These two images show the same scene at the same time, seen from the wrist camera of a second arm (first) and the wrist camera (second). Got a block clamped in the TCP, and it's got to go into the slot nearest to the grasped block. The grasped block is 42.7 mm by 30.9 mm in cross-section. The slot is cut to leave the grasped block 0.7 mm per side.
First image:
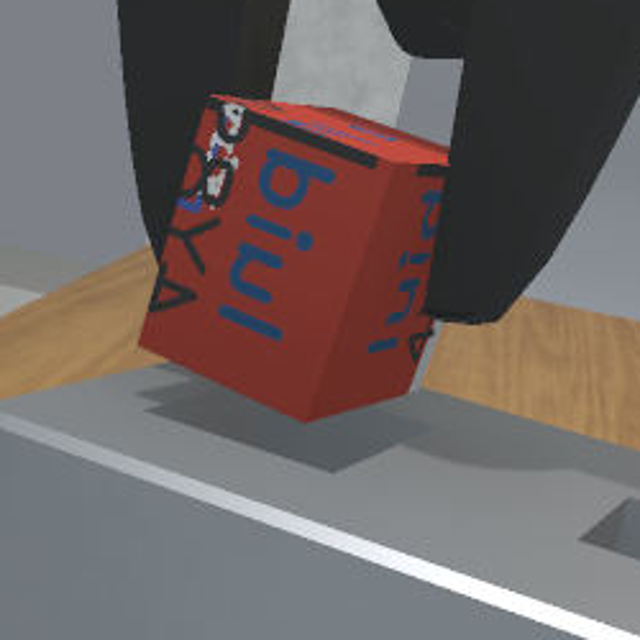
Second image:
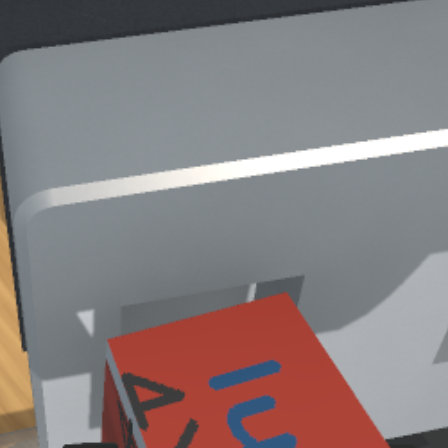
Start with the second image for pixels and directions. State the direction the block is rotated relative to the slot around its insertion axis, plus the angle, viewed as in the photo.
clockwise, 3°

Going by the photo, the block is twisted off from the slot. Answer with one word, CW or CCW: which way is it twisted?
CW

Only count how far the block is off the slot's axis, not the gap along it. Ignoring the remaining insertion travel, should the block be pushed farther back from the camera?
Yes.

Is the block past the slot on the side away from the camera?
No

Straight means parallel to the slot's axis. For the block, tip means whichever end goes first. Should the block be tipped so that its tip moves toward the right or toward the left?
Its tip should move toward the right.

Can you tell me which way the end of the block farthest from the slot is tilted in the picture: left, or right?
Right

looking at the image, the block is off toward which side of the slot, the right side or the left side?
the left side
